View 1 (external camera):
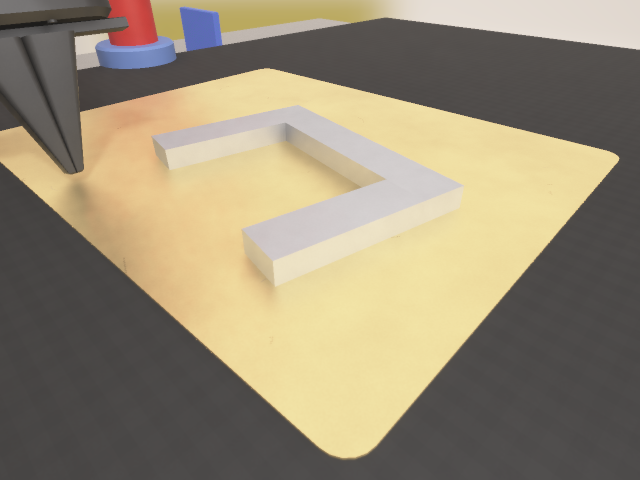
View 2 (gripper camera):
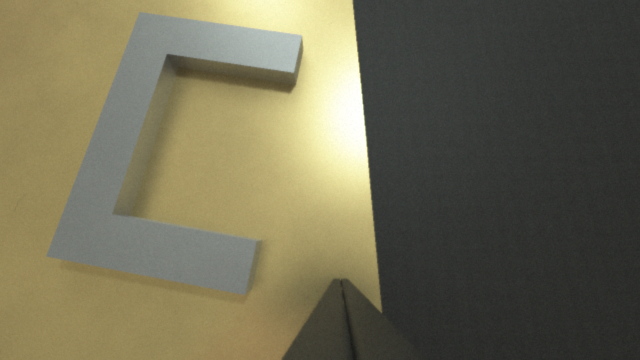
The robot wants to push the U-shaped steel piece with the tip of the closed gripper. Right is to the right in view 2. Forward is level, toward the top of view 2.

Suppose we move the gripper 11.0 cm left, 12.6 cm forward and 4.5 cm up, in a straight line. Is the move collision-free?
Yes.

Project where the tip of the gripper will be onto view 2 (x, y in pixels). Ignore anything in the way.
[123, 40]

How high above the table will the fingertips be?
4.9 cm

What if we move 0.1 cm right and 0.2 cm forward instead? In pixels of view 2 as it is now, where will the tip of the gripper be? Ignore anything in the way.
[342, 286]

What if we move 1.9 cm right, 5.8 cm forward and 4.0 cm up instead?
[385, 174]
